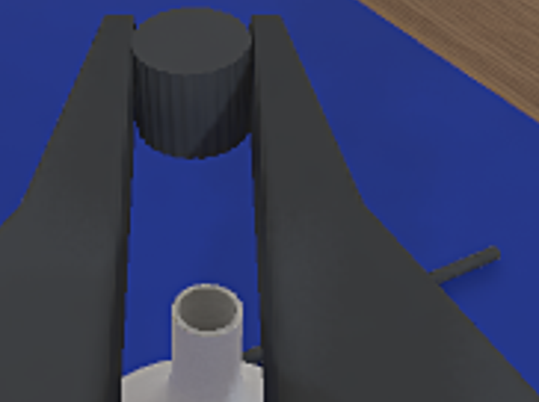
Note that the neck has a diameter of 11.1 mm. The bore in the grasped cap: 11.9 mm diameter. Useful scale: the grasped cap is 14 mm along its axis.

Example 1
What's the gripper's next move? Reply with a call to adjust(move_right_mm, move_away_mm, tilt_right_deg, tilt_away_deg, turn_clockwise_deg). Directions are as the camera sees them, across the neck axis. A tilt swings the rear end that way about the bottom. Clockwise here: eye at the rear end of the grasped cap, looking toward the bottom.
adjust(2.2, 2.5, 3, 1, 0)
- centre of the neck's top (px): (207, 309)
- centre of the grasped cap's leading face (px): (194, 122)
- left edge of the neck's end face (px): (171, 308)
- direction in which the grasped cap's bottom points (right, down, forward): [0.04, 0.86, 0.51]
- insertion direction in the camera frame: [-0.01, 0.87, 0.49]
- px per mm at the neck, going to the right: 6.4
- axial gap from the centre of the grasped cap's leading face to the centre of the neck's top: 37.9 mm
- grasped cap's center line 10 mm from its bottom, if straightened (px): (195, 62)
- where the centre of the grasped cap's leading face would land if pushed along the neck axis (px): (193, 320)
